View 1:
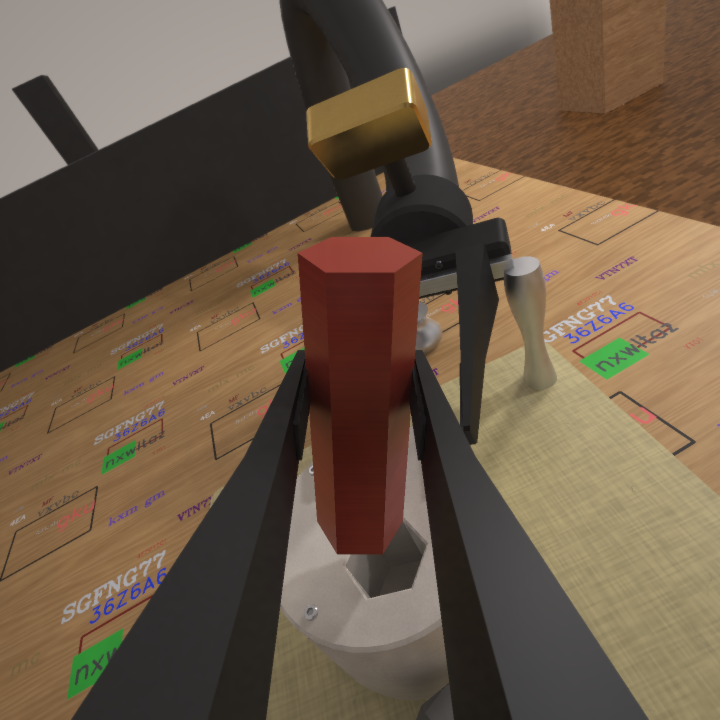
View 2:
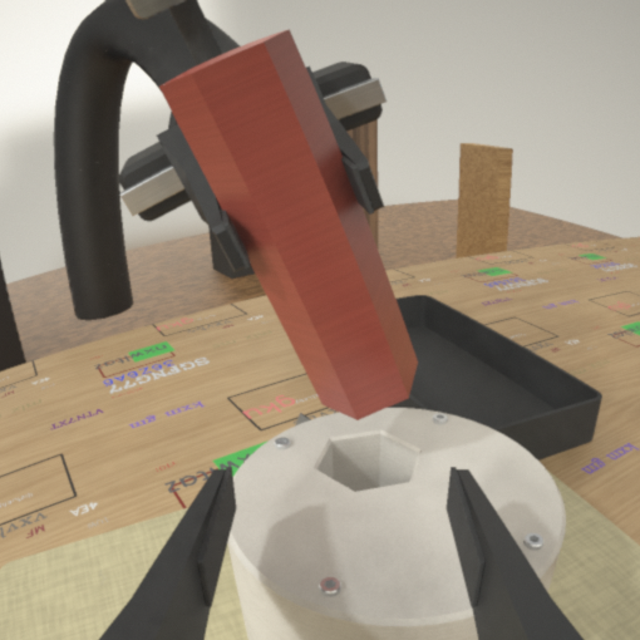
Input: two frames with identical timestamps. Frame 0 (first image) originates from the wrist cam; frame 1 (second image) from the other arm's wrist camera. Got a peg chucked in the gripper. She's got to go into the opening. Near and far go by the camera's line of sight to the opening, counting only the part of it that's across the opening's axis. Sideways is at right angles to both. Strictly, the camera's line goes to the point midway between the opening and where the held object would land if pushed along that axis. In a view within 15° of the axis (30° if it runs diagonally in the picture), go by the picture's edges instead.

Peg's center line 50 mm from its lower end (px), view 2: (311, 247)
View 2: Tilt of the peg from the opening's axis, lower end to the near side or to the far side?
Far side
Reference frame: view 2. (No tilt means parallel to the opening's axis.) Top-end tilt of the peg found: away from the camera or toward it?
The top end is tilted 13° toward the camera.
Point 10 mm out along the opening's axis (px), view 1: (376, 543)
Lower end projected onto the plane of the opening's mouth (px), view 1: (383, 556)
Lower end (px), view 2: (370, 383)
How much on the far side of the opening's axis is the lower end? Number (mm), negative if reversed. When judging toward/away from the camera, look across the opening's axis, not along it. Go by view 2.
0.6
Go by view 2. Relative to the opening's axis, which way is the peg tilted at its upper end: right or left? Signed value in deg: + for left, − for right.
18
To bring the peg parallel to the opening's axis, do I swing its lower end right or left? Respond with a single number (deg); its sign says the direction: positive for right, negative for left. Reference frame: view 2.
-18
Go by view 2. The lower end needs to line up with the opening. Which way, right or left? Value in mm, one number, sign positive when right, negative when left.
-0.4
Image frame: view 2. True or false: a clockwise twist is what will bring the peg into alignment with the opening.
False
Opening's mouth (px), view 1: (384, 554)
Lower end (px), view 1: (359, 521)
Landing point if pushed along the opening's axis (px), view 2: (370, 457)
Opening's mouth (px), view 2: (368, 458)
